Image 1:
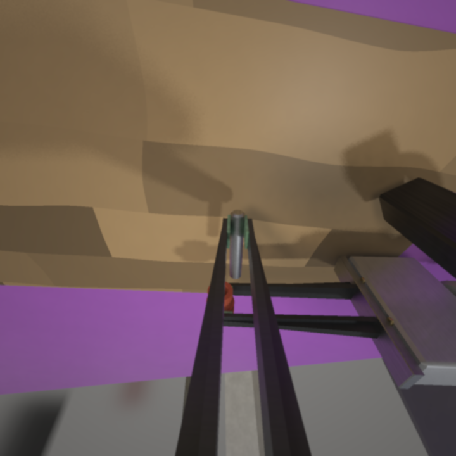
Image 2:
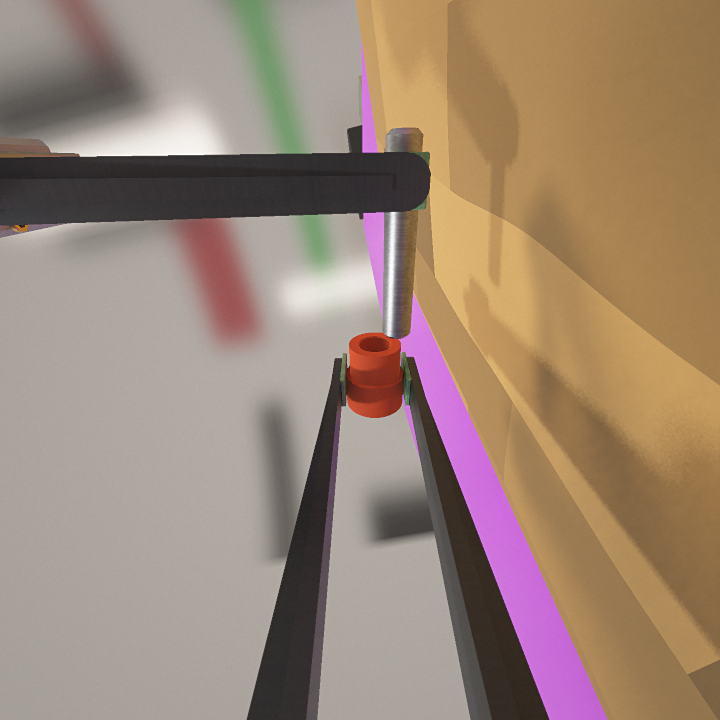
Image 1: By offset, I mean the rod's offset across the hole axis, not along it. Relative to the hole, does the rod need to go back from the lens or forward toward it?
Forward toward the lens, 6 mm.

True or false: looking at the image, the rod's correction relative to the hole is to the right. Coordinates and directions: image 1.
False

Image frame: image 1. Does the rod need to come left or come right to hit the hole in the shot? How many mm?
Left, 10 mm
